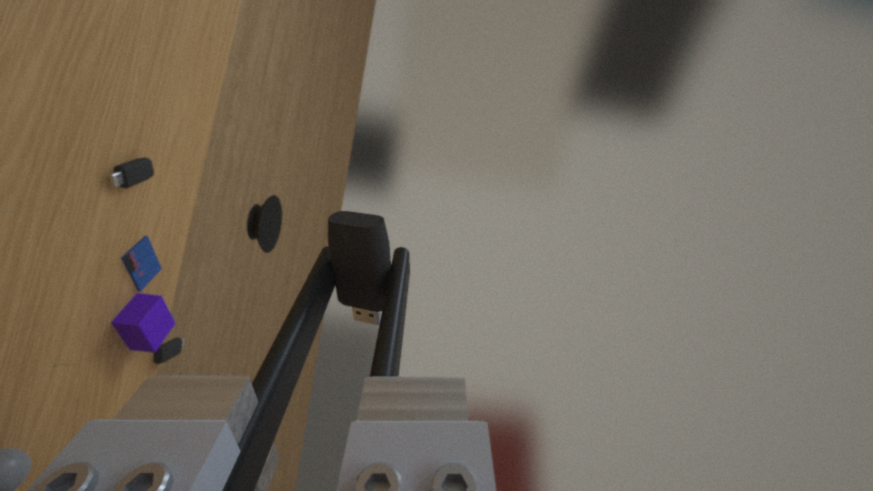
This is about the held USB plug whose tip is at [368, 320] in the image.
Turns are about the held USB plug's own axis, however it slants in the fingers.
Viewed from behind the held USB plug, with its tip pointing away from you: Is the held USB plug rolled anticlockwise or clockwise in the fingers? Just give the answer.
clockwise
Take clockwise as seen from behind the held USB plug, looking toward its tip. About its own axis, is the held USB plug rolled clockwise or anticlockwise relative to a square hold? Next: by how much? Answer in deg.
16° clockwise
